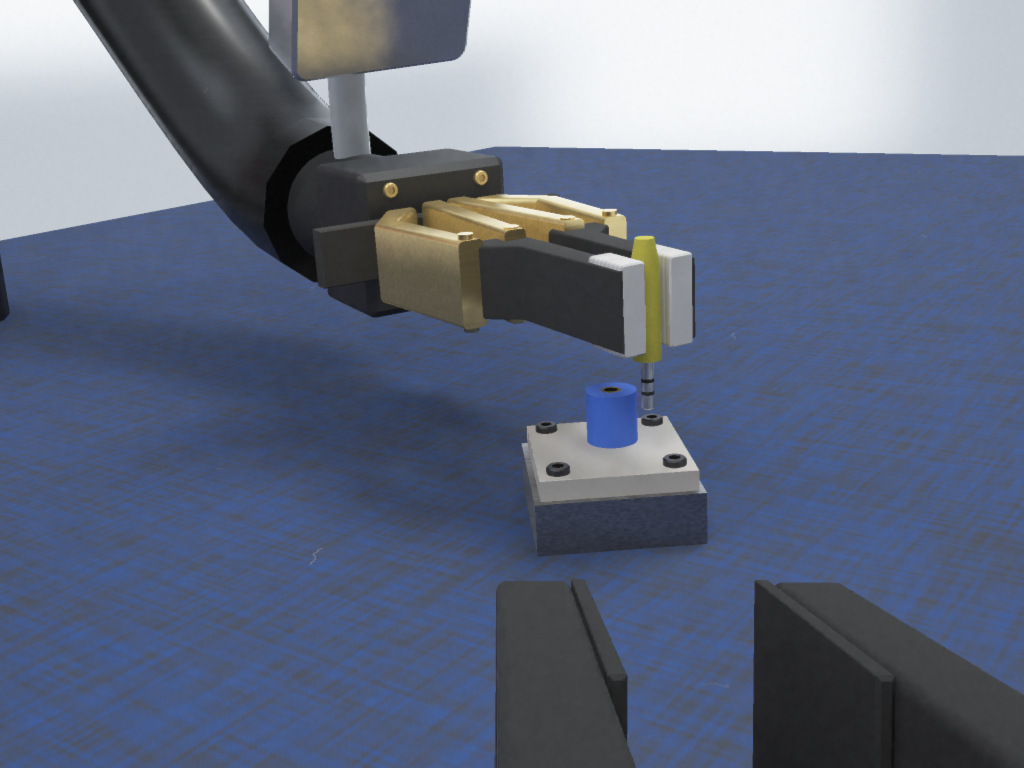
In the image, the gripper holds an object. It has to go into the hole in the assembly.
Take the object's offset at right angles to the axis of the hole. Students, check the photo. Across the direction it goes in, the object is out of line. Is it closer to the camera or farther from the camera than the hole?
Closer
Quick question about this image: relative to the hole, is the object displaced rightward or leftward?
It's displaced rightward.
